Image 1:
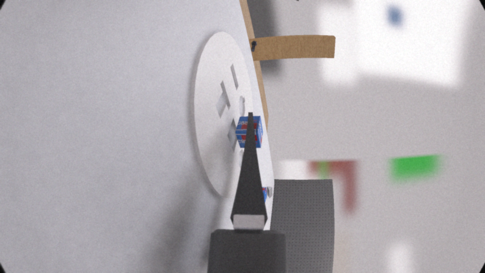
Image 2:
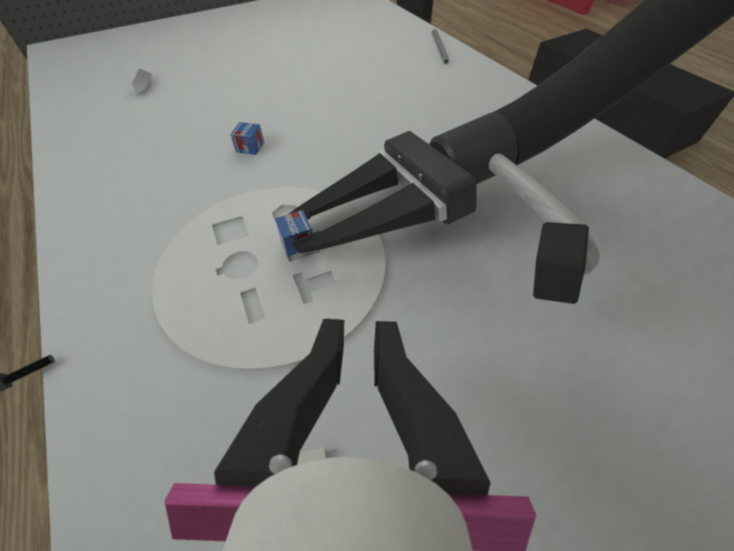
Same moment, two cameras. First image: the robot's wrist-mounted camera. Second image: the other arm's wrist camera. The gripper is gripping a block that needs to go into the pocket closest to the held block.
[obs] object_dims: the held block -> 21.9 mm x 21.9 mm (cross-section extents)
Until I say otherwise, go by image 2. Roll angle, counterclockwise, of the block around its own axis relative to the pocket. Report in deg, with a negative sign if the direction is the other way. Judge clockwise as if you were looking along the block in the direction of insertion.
0

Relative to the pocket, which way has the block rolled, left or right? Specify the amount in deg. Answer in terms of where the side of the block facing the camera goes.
0 deg

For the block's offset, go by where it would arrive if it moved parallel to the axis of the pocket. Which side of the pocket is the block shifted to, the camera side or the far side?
The camera side, 2.4 mm.
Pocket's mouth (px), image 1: (233, 135)
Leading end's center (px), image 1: (239, 132)
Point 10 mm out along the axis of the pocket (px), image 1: (243, 135)
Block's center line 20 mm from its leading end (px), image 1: (259, 131)
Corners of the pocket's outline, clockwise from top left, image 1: (233, 117), (238, 134), (233, 152), (227, 135)
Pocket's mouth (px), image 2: (300, 245)
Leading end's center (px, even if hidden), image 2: (297, 242)
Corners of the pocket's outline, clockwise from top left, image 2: (280, 239), (310, 230), (320, 251), (289, 261)
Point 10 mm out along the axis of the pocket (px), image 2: (298, 237)
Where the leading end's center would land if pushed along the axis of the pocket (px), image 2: (298, 248)
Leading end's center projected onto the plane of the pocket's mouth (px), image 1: (233, 132)

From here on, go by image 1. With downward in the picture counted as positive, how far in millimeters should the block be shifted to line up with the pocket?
+2.8 mm
